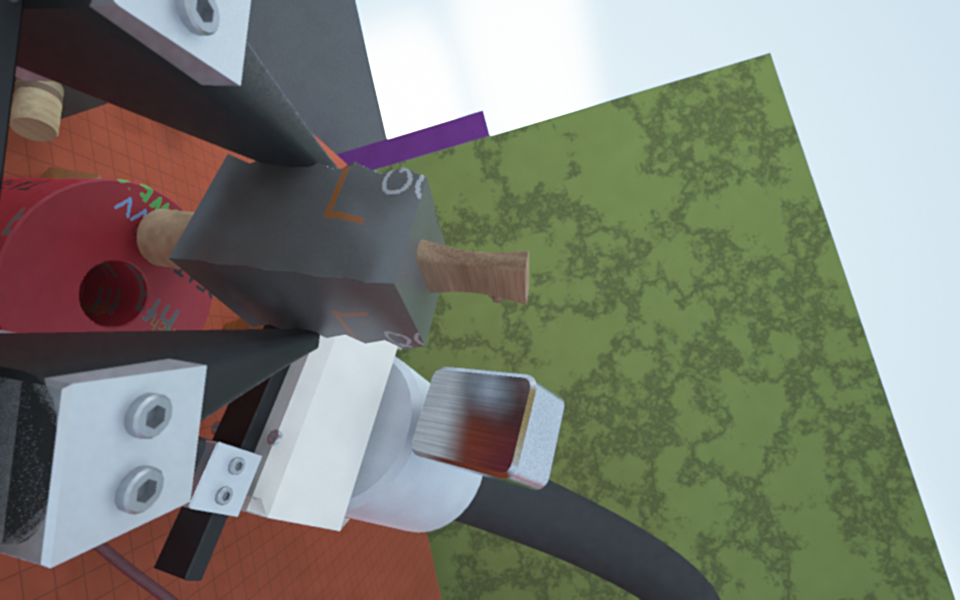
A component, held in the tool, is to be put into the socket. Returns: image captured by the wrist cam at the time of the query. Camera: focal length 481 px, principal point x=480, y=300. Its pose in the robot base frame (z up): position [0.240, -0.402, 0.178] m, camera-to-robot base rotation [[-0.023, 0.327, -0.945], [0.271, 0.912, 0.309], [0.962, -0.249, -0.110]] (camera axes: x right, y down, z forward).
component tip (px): x=160, y=237
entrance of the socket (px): x=116, y=293
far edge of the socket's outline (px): x=148, y=294
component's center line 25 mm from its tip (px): x=258, y=248
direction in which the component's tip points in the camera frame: [-0.98, -0.12, 0.17]
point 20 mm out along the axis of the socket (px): x=188, y=301
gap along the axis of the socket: 0.0009 m
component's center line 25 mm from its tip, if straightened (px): x=248, y=242
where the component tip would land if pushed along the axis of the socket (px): x=157, y=237
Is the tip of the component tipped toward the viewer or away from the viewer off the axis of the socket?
toward
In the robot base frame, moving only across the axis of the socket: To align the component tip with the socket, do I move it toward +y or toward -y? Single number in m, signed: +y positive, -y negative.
0.0087
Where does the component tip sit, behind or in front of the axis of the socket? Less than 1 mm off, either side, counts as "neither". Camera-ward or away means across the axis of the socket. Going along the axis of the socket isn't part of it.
behind
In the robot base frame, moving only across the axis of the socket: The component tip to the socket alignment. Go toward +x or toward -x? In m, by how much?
0.0118 m +x
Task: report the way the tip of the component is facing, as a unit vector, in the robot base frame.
[-0.17, -0.32, -0.93]
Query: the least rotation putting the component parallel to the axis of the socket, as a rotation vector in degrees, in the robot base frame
[4, 6, -3]
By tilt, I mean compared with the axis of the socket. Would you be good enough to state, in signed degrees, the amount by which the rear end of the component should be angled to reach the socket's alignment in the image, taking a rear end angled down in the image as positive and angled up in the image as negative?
-2°
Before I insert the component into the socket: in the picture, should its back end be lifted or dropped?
Lifted
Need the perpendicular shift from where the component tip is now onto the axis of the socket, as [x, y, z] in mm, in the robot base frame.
[11.8, 8.7, -5.8]
